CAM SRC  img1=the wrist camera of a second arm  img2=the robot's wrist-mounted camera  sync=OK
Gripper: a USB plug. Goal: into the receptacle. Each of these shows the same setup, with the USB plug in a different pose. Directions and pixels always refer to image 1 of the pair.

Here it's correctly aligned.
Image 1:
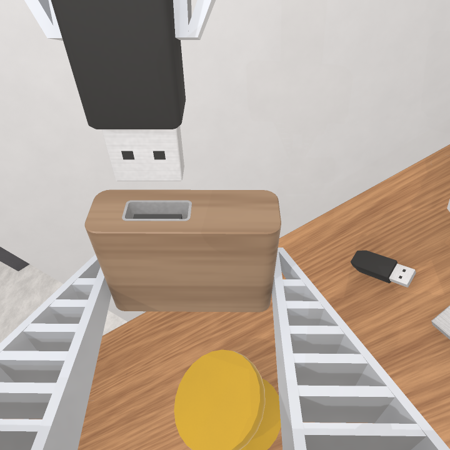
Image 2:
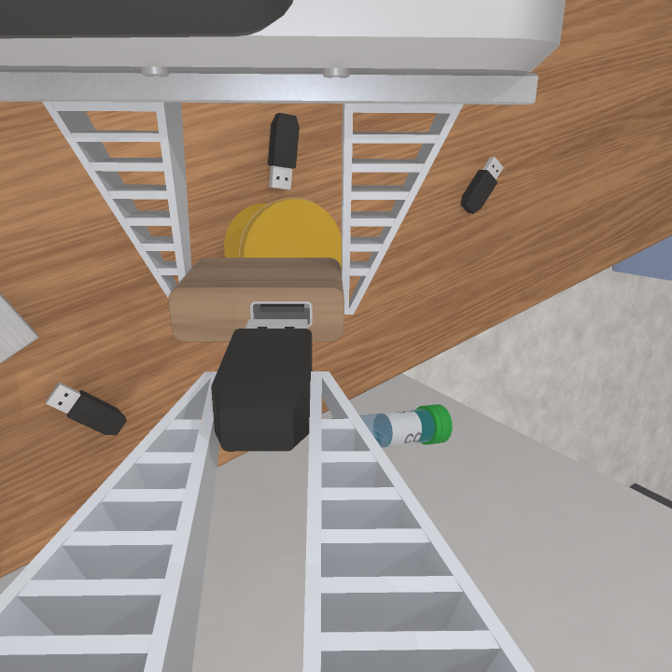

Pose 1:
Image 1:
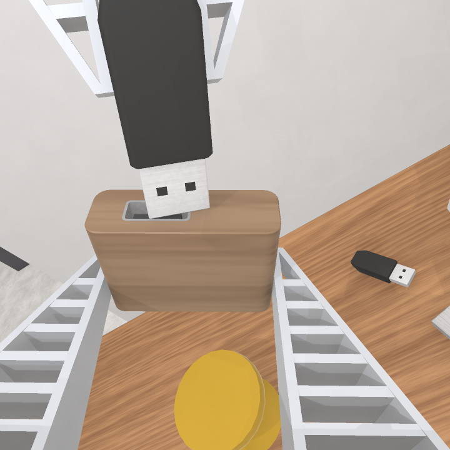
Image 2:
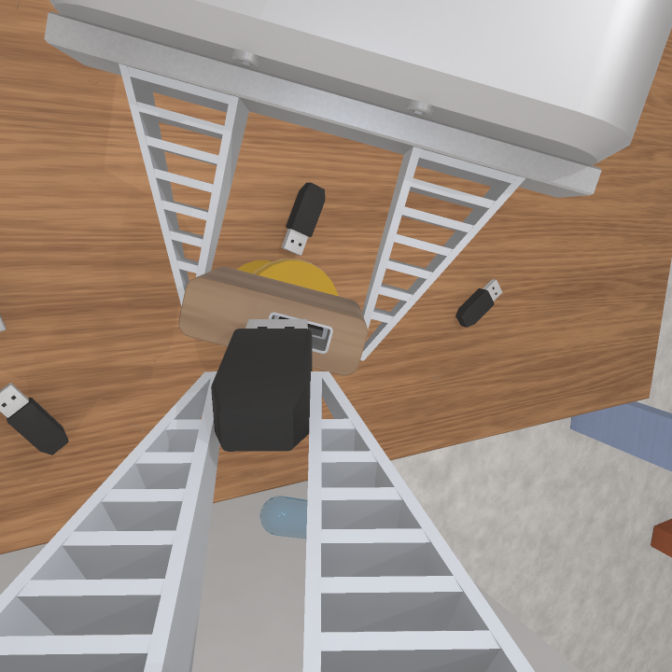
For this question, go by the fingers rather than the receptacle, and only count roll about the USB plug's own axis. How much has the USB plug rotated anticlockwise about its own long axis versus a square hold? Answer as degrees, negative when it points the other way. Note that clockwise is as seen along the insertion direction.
0
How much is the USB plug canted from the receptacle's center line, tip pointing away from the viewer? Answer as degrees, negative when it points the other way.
-10
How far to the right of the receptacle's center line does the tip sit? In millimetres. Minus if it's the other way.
4
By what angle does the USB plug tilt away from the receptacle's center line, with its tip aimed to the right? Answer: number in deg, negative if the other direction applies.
1
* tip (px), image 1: [178, 208]

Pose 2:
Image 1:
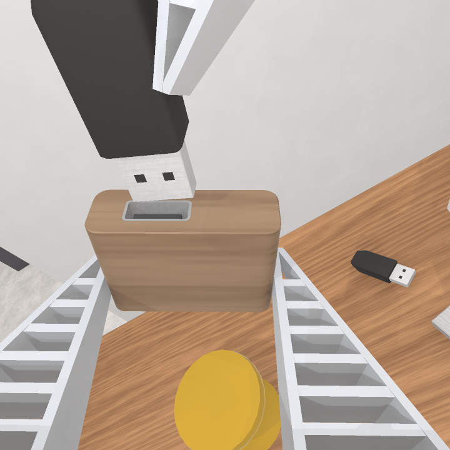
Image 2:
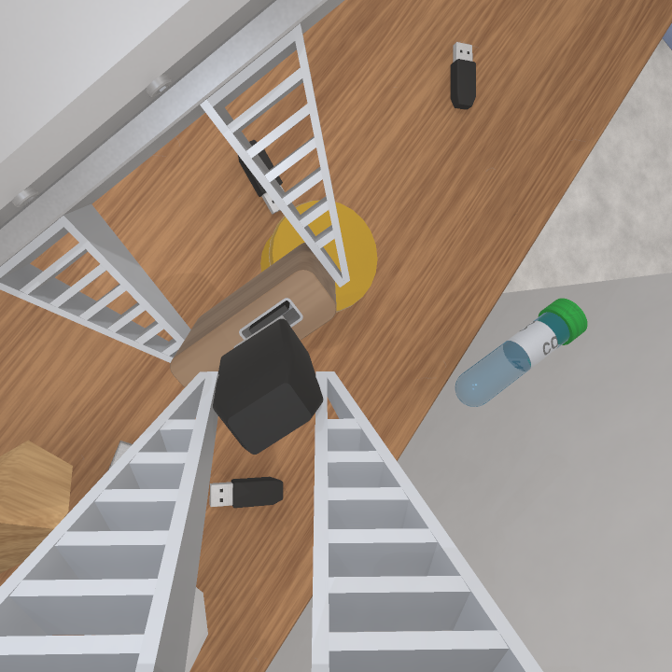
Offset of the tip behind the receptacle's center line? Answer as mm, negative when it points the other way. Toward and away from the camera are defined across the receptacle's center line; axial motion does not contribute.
0
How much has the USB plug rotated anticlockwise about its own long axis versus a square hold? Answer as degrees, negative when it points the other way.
32
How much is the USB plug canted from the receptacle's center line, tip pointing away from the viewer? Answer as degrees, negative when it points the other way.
-2
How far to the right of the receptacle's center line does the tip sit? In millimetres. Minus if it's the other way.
2
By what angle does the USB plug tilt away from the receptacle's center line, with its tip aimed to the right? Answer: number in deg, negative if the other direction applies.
9
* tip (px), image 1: [165, 192]

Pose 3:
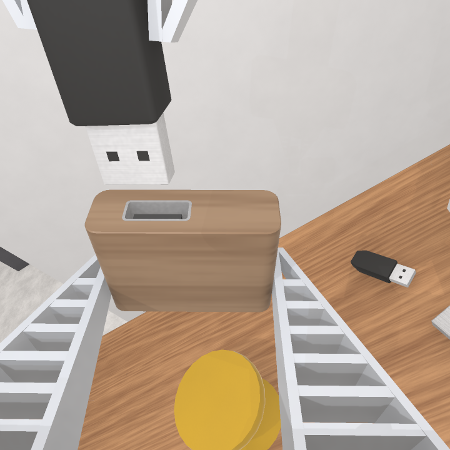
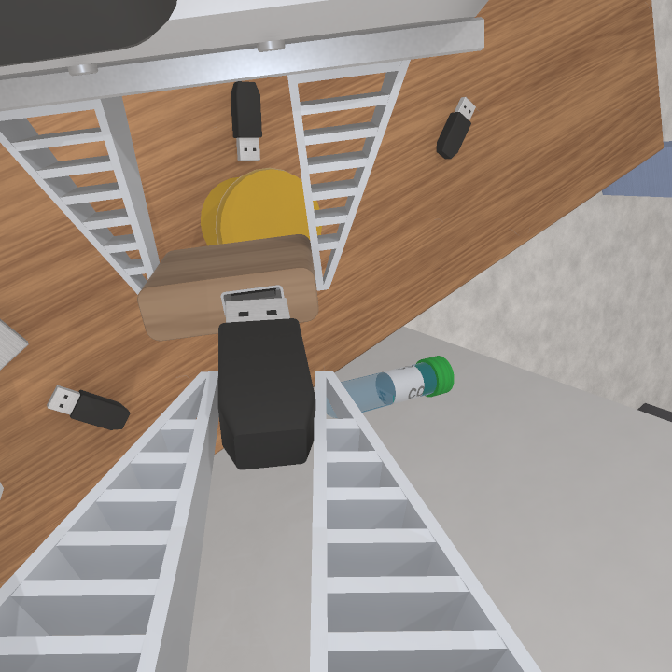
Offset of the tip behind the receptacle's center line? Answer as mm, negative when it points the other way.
-1
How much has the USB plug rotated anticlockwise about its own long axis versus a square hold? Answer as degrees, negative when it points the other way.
-1
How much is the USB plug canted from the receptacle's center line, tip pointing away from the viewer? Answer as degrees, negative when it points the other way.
-9
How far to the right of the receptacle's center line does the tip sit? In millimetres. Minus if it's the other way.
-2
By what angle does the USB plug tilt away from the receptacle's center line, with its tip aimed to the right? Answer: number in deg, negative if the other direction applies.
2
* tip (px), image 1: [140, 179]

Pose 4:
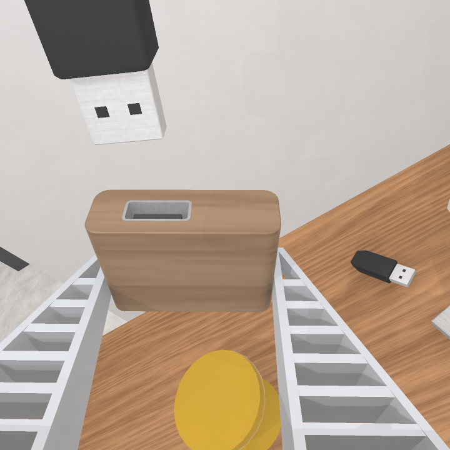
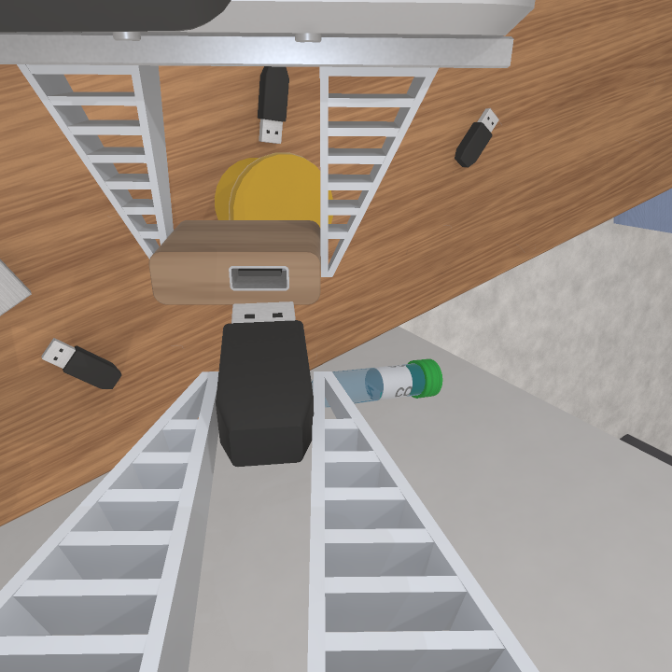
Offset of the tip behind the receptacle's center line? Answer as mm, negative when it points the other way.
2
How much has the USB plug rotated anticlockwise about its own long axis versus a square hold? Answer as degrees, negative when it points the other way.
0
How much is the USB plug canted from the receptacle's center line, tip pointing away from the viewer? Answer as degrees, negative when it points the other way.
-6
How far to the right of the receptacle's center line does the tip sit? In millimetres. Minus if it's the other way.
-2
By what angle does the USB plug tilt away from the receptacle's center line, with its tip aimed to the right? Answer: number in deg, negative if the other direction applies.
4
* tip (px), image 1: [131, 136]

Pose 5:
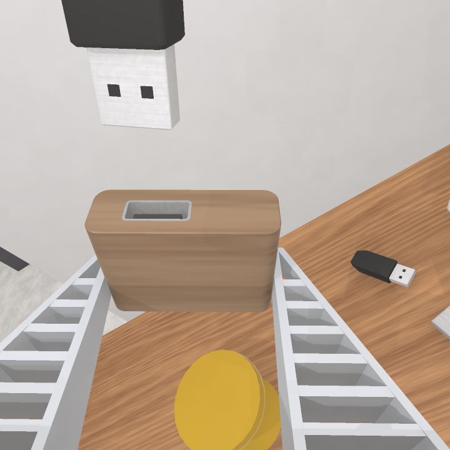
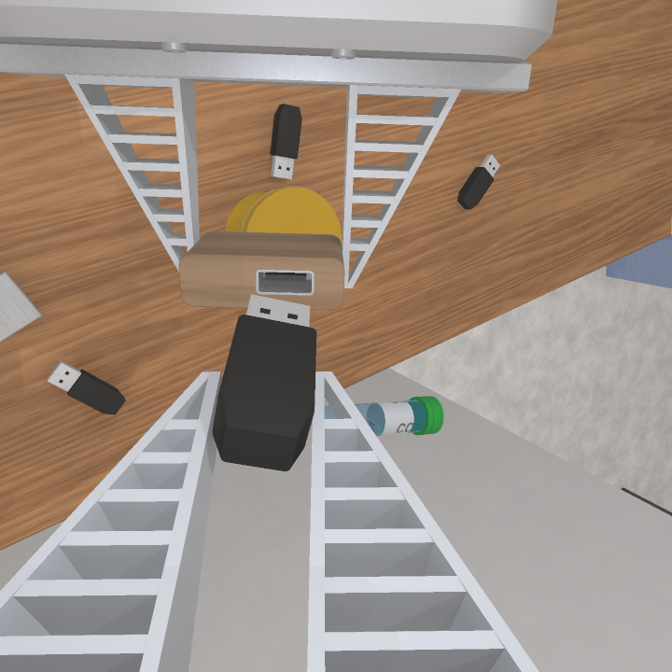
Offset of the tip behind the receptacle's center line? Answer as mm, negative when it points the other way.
0
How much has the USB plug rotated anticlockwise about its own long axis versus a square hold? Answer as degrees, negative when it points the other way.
-13
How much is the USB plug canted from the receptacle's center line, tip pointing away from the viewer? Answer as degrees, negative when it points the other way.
-11
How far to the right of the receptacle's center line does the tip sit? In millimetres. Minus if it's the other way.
0
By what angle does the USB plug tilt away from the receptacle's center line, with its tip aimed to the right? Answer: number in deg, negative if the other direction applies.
-3
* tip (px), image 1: [141, 123]
